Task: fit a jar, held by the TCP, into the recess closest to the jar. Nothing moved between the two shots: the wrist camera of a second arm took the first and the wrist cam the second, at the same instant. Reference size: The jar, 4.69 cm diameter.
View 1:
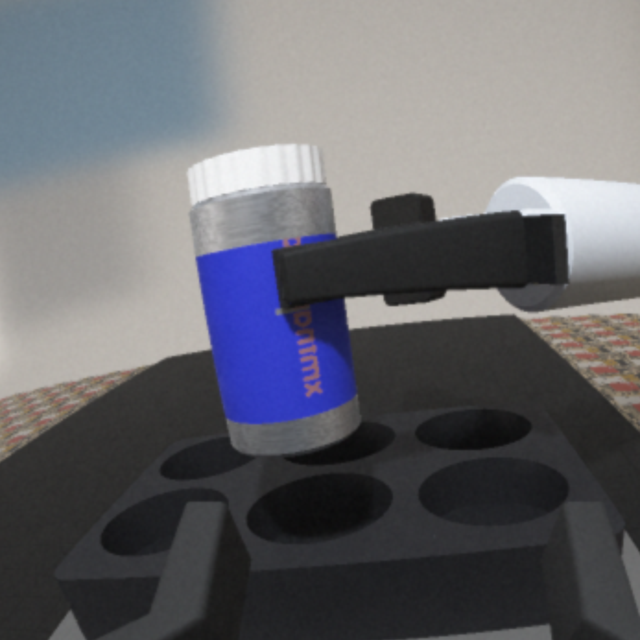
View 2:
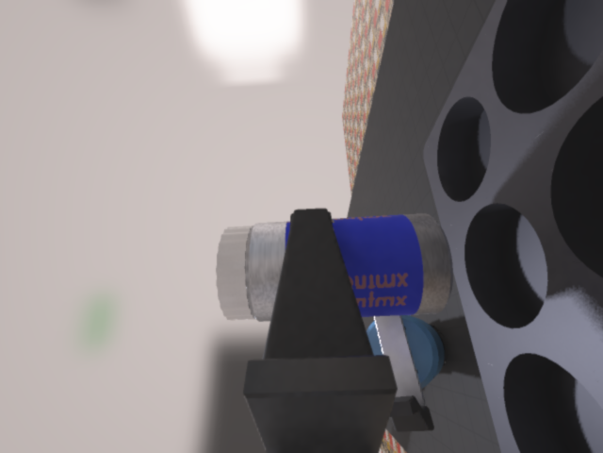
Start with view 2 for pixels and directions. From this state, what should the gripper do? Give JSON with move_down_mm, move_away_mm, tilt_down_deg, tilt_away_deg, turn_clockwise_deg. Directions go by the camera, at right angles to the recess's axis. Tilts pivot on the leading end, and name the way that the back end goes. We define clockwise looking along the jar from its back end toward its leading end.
{"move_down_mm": 2.2, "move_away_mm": -2.0, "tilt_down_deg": 0, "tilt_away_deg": 0, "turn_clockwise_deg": 0}
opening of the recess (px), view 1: [318, 504]
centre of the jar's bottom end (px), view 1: [296, 434]
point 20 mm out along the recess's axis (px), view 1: [309, 456]
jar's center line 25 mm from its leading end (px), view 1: [284, 366]
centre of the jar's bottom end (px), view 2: [430, 262]
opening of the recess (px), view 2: [497, 264]
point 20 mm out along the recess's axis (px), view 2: [453, 266]
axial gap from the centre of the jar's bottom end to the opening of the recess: 29.5 mm
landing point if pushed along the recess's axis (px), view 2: [493, 259]
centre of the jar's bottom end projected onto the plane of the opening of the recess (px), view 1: [311, 506]
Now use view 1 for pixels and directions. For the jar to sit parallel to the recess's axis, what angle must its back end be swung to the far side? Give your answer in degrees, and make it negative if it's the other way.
0
